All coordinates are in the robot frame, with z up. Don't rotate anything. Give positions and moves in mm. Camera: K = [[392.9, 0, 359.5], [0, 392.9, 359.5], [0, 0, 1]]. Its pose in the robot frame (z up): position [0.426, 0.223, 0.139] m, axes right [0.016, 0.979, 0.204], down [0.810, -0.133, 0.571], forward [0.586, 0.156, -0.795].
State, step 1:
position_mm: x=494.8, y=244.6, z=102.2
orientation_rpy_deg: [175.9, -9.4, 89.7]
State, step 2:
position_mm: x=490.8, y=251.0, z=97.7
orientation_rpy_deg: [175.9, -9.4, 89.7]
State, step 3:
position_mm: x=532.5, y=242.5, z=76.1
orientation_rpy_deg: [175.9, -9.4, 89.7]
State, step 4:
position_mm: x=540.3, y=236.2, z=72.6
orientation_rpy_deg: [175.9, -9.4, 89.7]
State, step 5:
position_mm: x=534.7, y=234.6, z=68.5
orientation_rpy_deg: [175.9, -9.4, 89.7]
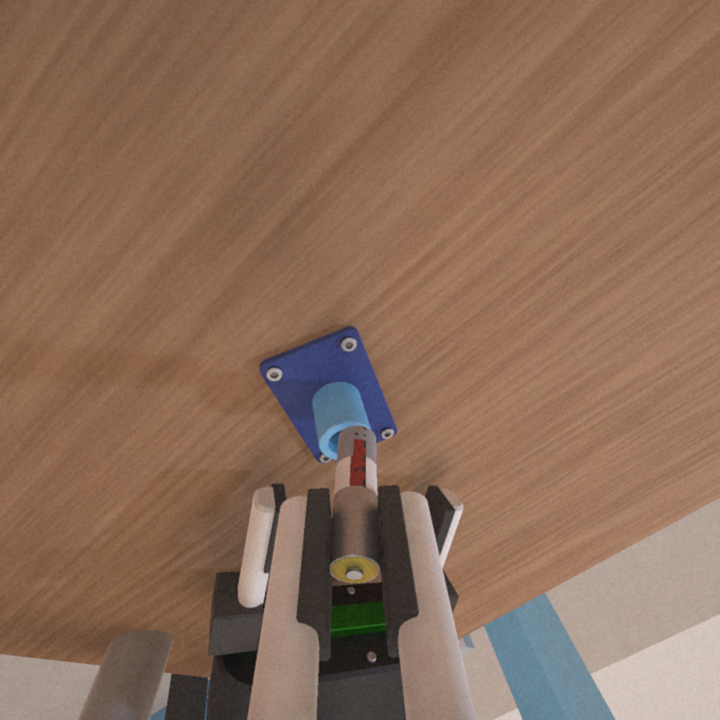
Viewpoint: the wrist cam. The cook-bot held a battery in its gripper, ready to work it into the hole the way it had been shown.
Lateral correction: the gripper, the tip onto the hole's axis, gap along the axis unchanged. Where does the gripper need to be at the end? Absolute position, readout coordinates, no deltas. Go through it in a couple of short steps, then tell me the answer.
Now at x=534.7, y=234.6, z=68.5
Move by x=9.8, y=-3.1, z=0.0
x: 534.7 + 9.8 = 544.5
y: 234.6 - 3.1 = 231.5
z: 68.5 + 0.0 = 68.5
=> x=544.5, y=231.5, z=68.5
